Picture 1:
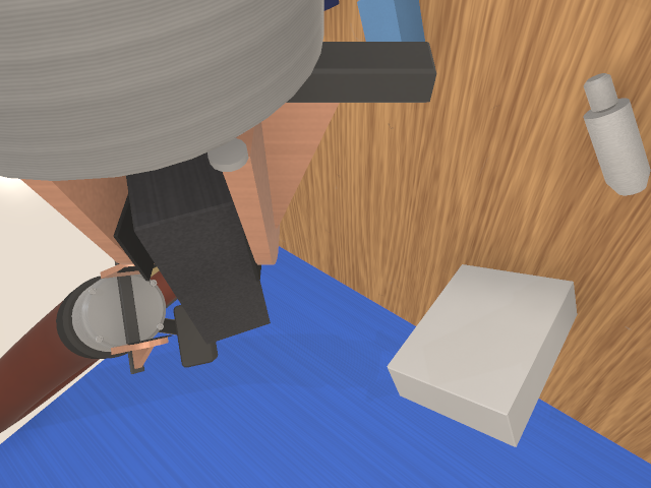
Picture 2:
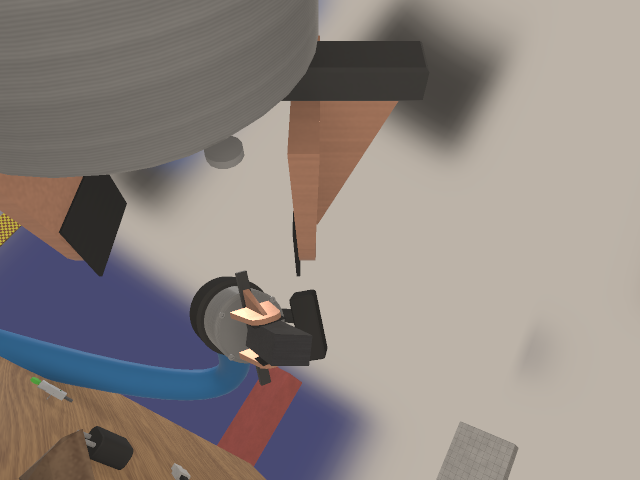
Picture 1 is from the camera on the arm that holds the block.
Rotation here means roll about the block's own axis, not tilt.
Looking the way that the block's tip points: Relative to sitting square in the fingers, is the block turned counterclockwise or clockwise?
Counterclockwise

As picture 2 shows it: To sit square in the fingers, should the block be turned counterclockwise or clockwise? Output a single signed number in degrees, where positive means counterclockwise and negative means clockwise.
20

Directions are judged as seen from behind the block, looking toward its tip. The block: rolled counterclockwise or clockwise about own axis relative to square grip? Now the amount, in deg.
20° counterclockwise
